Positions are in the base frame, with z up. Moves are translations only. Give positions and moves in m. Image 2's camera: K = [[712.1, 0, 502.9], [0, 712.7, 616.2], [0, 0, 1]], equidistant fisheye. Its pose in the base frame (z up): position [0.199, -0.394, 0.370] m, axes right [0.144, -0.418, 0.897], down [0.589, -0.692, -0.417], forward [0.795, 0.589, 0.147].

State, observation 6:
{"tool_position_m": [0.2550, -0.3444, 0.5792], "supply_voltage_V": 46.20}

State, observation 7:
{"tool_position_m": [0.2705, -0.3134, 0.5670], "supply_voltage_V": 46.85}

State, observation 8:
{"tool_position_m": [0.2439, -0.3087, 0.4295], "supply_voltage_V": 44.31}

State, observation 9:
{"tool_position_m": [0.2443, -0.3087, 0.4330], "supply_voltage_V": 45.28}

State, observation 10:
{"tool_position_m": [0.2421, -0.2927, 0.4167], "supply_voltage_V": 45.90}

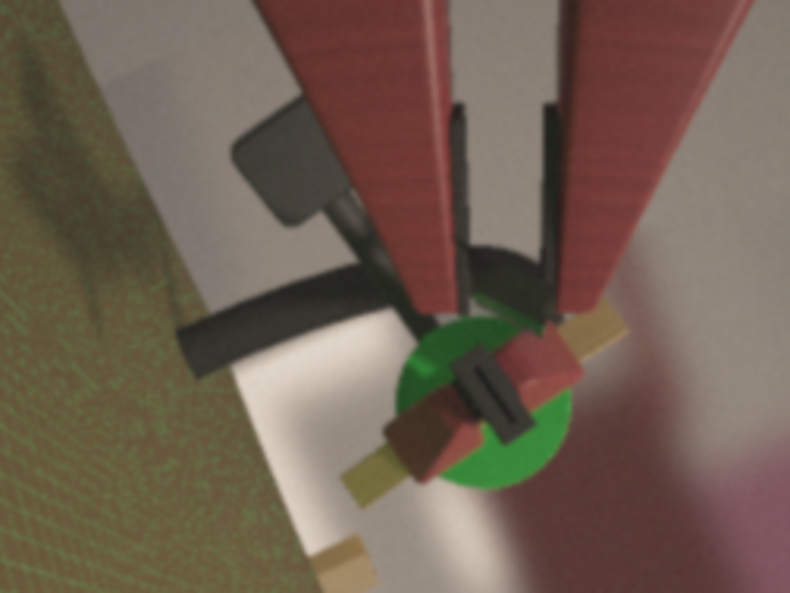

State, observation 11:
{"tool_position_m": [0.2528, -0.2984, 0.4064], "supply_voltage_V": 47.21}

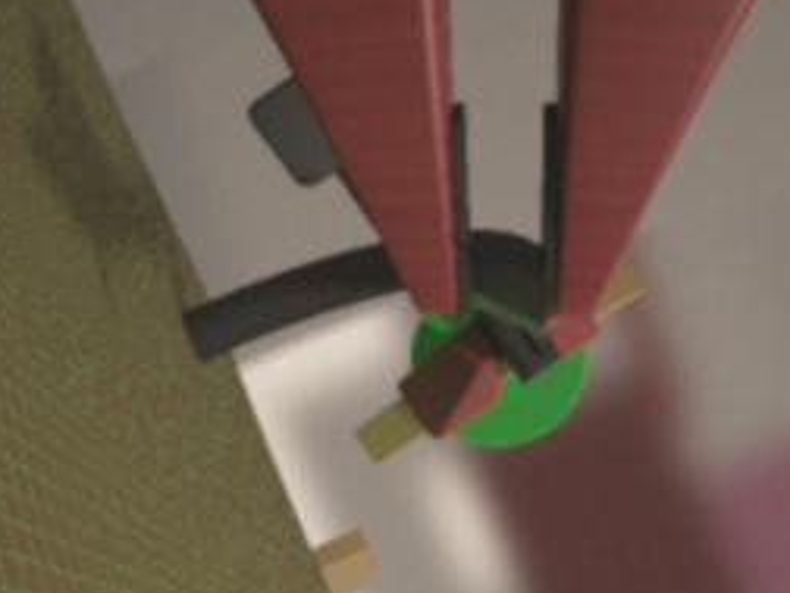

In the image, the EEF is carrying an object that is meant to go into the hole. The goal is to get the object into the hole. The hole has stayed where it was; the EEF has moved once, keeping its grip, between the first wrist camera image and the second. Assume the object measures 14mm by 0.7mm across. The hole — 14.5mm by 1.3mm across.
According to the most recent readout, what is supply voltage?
47.21 V
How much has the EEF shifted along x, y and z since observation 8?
[0.0089, 0.0103, -0.0231]
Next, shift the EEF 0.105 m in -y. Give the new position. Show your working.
Now at [0.2528, -0.2984, 0.4064]
Move by [0.0000, -0.1050, 0.0000]
x: 0.2528 + 0.0000 = 0.2528
y: -0.2984 - 0.1050 = -0.4034
z: 0.4064 + 0.0000 = 0.4064
=> [0.2528, -0.4034, 0.4064]
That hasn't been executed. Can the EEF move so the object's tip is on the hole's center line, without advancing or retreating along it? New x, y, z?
[0.2518, -0.2985, 0.4098]
